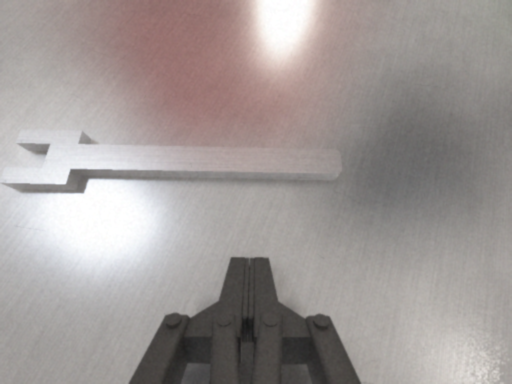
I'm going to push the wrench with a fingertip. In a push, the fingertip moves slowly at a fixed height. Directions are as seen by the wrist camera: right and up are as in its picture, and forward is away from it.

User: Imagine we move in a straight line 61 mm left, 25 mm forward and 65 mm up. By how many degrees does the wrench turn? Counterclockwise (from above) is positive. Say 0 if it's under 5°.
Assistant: 0

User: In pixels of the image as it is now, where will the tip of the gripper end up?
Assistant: [136, 131]
